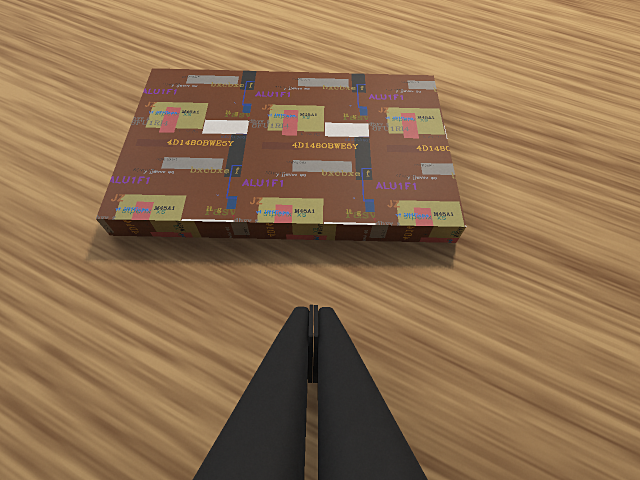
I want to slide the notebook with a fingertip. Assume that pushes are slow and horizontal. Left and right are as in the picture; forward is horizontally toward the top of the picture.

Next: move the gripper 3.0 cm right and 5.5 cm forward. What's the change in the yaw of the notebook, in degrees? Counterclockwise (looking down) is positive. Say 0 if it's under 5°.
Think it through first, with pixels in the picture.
The push goes from (313, 325) to (389, 192).
In the picture, it goes mostly up.
The center of mass is at (289, 146).
The push's line passes right of the center of mass.
Pushing up, right of the center of mass, turns it counterclockwise.
Answer: 15
